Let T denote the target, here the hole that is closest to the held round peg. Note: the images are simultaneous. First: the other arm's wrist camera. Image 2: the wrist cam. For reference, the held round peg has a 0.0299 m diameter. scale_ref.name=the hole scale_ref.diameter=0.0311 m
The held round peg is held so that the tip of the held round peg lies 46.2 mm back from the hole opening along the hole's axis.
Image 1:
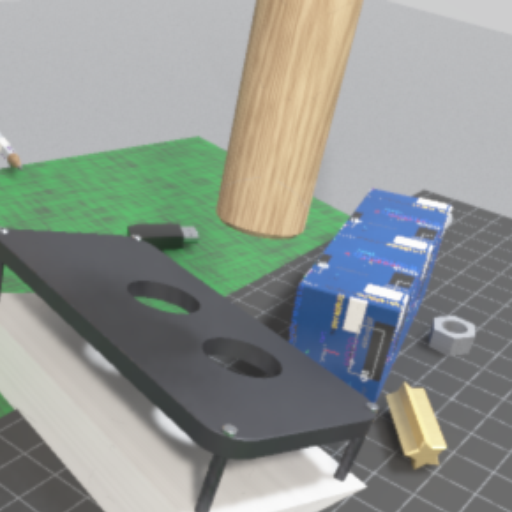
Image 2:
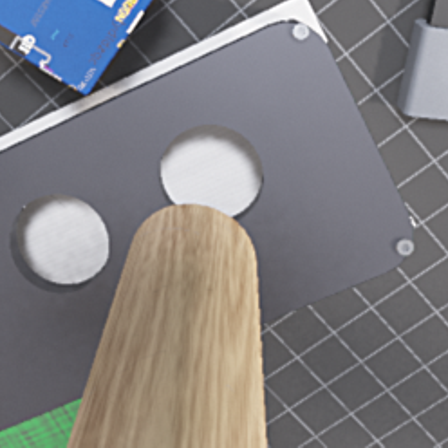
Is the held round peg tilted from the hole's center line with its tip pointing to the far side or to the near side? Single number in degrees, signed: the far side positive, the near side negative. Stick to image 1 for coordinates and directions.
+2

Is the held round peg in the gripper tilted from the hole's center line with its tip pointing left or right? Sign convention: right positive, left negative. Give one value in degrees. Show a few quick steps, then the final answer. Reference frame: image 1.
Tip at (258, 226)
50 mm back along its center line: (296, 56)
If it were straight, that would be at (310, 60)
The difference has a component of 14.5 px left
At about 3.37 px/mm, that's 14.5 / 3.37 = 4.3 mm
Its tail end leans asin(4.3 / 50) = 5° that way, so its tip points right
=> +5

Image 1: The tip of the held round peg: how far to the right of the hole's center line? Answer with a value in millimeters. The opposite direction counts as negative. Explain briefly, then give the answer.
Tip at (258, 226), hole at (242, 357)
Gap along the axis ≈ 46.2 mm
Pushed straight in, it lands at (219, 349)
Its miss has a component of 24.1 px left
Scale that way ≈ 2.71 px/mm
Offset = 24.1 / 2.71 = 8.9 mm
=> -8.9

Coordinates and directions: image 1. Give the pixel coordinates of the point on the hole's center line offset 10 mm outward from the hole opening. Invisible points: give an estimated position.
(250, 332)

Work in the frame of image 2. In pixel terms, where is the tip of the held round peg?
(192, 260)

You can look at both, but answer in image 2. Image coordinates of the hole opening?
(210, 176)

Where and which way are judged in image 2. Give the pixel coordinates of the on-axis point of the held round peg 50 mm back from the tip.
(175, 391)

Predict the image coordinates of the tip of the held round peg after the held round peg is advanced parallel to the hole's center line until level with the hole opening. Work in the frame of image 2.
(200, 203)

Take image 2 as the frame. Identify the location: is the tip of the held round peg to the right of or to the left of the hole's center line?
Left

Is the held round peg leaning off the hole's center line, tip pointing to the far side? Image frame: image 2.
No

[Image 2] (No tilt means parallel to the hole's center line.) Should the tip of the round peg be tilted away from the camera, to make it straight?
Yes
